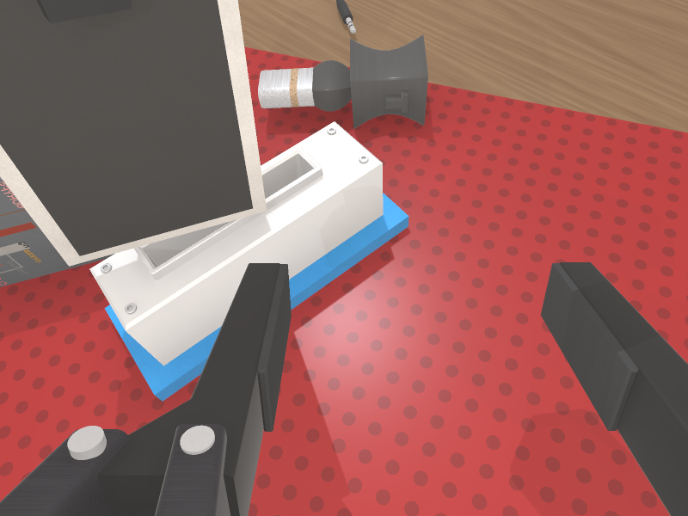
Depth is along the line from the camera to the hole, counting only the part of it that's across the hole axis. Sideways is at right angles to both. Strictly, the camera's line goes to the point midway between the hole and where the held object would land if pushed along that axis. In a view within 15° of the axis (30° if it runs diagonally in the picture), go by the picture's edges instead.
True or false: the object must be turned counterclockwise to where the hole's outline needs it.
True

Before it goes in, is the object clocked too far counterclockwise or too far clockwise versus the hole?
clockwise

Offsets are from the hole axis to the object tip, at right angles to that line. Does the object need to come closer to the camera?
No.

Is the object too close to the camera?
Yes.

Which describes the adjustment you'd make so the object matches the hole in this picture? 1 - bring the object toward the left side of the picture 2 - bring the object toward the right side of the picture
2

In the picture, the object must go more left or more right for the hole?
More right

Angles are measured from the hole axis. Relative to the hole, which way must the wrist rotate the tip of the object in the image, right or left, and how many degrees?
Right, 7 degrees
